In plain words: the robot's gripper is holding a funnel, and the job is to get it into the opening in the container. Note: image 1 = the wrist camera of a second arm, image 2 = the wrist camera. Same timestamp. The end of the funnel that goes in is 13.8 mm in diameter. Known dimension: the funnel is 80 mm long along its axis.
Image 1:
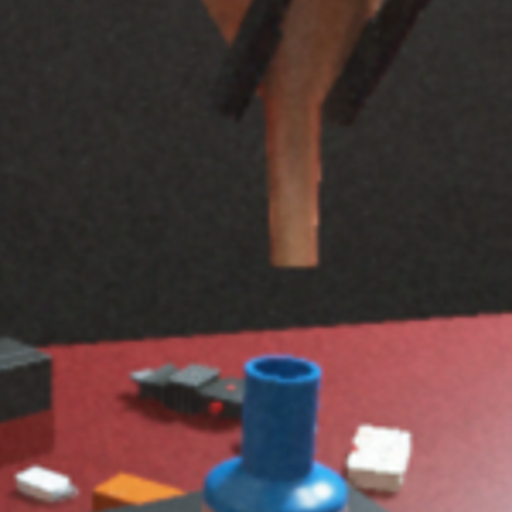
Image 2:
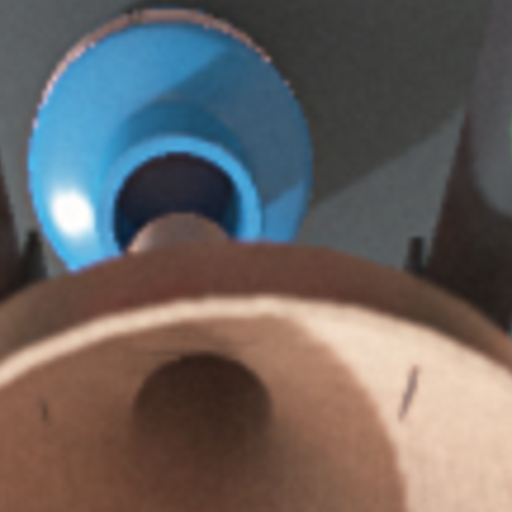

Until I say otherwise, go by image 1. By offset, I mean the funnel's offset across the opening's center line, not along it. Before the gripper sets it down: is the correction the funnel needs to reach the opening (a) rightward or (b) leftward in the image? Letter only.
b

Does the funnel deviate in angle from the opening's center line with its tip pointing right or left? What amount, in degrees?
right, 4.0°

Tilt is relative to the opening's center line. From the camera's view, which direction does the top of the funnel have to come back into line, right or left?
Right

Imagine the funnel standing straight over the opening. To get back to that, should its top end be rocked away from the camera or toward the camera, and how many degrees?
Toward the camera, 5.3 degrees.

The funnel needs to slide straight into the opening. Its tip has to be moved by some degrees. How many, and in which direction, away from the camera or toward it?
5.3 degrees, away from the camera.

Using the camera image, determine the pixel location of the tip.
(293, 263)

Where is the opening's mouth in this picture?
(283, 368)

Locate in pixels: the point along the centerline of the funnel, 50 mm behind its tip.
(292, 56)

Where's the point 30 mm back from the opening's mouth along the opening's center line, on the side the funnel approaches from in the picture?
(290, 256)

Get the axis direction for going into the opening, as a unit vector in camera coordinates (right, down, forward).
[-0.06, 0.93, 0.36]

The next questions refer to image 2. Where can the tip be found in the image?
(182, 265)

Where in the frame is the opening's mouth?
(179, 221)

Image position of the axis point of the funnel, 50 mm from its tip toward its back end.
(211, 482)

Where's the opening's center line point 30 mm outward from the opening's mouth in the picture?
(187, 278)

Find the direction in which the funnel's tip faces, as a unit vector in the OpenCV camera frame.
[-0.10, -0.52, 0.85]

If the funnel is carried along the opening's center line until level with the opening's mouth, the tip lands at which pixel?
(175, 213)

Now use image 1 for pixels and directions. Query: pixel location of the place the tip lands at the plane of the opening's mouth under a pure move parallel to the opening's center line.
(286, 368)
